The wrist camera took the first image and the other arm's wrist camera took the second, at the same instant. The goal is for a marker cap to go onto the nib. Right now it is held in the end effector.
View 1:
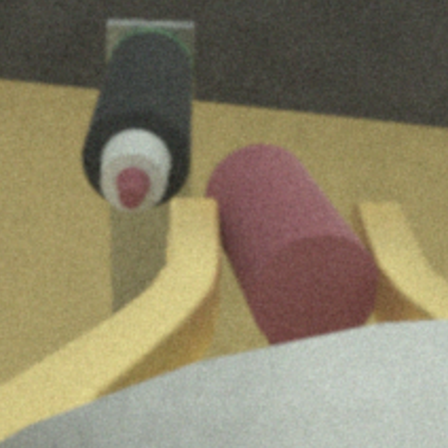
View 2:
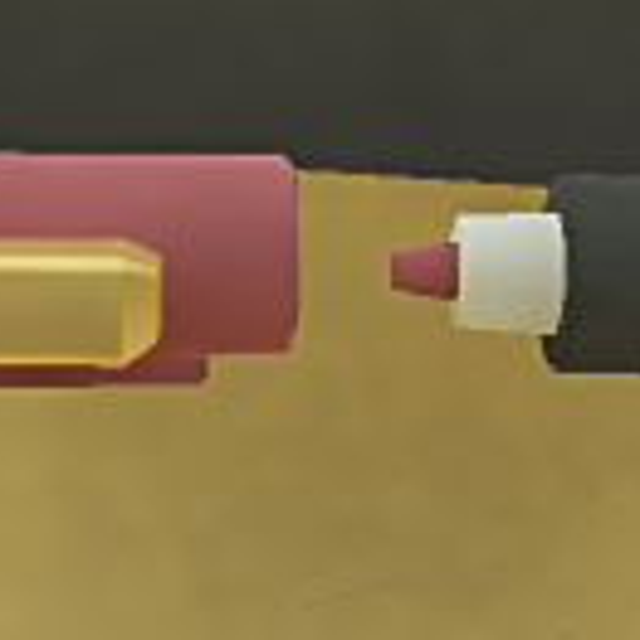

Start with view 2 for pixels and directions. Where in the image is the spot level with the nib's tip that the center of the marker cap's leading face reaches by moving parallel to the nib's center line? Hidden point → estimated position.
(408, 257)
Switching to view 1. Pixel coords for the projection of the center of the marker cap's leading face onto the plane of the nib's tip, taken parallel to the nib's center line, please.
(253, 167)
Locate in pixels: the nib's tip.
(130, 199)
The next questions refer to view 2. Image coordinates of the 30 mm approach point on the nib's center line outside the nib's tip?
(56, 264)
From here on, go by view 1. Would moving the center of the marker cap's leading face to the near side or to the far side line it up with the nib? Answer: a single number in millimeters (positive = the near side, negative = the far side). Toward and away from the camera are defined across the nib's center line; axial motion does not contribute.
-5
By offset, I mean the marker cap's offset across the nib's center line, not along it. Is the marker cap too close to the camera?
Yes.
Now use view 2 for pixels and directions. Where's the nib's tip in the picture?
(390, 270)
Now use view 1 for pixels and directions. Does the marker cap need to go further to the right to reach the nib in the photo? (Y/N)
N
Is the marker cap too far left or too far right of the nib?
right
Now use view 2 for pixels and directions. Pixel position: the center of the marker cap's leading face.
(285, 255)
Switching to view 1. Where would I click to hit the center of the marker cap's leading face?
(257, 193)
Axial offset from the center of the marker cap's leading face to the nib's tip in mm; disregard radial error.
9 mm
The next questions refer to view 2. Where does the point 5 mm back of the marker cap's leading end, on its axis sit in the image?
(219, 255)
